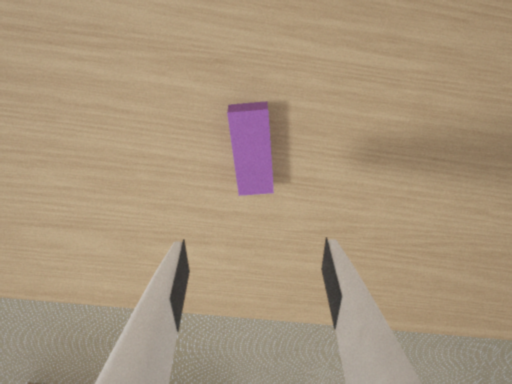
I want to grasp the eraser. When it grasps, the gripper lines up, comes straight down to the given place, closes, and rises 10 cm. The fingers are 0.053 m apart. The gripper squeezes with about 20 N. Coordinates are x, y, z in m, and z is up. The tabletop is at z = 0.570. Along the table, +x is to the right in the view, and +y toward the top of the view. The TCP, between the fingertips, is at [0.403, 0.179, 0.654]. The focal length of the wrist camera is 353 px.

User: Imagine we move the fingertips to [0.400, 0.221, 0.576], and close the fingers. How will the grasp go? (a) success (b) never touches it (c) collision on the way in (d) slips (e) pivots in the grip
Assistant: b

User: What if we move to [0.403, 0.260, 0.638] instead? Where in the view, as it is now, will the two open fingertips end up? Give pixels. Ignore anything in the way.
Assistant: [165, 21] and [343, 19]

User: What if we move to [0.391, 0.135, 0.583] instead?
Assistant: [192, 223] and [277, 222]

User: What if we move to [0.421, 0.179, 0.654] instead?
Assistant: [232, 255] and [368, 253]
